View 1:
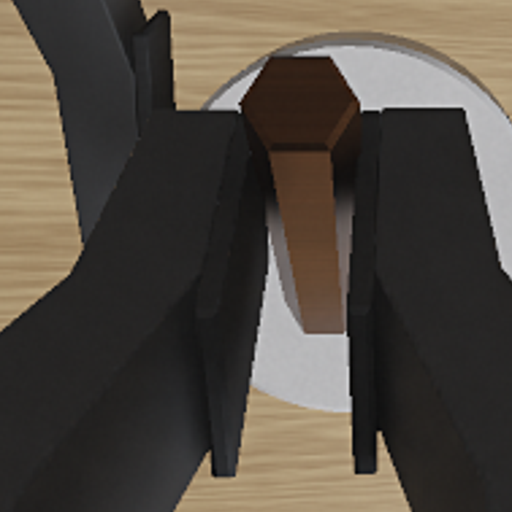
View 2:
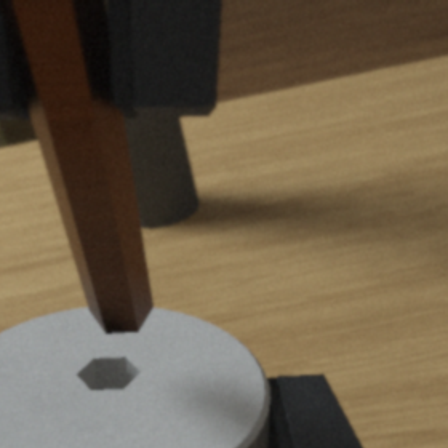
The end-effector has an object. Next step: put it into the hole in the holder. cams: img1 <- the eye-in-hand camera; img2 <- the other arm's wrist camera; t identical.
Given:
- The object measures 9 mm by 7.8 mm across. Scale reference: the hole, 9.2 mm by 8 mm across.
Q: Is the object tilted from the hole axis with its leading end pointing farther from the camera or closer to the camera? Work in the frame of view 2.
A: Farther
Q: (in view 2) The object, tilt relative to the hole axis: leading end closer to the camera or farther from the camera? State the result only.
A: Farther
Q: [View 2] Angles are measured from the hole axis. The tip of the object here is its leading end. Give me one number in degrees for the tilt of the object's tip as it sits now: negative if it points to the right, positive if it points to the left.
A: -5°
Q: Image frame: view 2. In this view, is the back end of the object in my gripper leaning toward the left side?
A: Yes
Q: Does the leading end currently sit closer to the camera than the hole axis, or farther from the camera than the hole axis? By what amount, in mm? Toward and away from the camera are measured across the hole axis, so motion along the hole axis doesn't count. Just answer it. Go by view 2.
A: Farther, 3 mm
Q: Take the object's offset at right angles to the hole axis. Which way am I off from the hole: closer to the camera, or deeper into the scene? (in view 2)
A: Deeper into the scene.
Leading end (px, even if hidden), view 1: (324, 302)
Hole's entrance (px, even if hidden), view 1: (349, 258)
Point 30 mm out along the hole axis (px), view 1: (333, 326)
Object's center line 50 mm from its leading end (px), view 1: (306, 153)
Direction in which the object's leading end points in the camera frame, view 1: [-0.11, 0.33, 0.94]
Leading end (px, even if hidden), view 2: (122, 310)
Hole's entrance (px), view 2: (108, 373)
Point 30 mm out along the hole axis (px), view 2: (87, 168)
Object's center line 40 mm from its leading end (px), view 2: (72, 96)
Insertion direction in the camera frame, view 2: [-0.01, 0.78, 0.63]
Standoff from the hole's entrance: 8 mm
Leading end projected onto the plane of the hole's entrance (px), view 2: (126, 360)
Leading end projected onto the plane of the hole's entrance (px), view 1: (329, 284)
